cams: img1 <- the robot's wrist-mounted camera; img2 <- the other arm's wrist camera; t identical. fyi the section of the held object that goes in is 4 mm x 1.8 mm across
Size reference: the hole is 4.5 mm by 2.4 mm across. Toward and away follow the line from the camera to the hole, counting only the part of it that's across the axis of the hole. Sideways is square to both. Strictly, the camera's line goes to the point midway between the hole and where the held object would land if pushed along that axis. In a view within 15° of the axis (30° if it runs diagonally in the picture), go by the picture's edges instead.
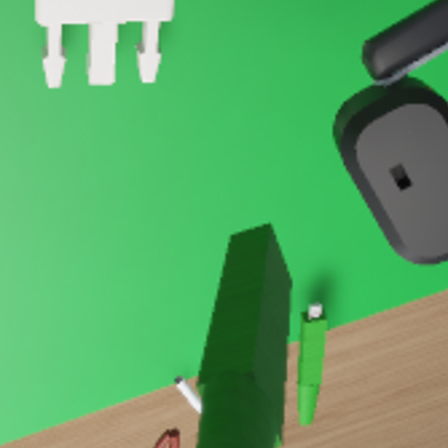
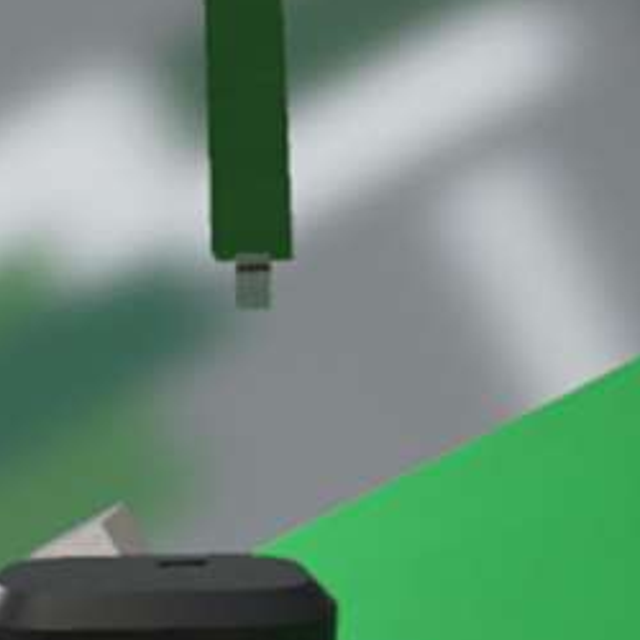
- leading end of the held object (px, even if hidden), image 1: (263, 241)
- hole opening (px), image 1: (400, 177)
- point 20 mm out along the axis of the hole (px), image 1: (421, 210)
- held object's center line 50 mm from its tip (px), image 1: (239, 420)
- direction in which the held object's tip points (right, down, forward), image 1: [0.09, -0.51, 0.86]
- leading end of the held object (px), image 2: (253, 308)
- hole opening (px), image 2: (181, 563)
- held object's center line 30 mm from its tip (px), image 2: (247, 71)
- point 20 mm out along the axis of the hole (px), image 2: (179, 344)
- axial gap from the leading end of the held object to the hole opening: 25 mm
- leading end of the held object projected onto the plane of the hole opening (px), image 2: (254, 527)
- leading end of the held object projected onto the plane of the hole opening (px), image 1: (260, 194)
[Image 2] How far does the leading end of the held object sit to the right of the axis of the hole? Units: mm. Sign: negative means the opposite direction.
7
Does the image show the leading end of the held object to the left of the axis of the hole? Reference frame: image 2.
no
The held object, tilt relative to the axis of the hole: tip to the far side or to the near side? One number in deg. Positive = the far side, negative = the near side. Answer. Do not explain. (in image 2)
-5
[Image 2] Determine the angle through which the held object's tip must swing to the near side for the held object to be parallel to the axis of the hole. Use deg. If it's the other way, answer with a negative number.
-5
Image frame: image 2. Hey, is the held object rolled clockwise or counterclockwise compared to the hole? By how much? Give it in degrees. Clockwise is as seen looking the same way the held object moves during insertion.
Hard to tell from this view: somewhere between 31° clockwise and 3° clockwise. I'd look again from closer, or from another side.
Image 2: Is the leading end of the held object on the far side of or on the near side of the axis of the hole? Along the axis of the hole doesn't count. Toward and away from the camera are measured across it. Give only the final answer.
far side
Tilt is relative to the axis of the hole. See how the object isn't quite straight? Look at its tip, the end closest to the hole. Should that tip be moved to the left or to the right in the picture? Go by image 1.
Left
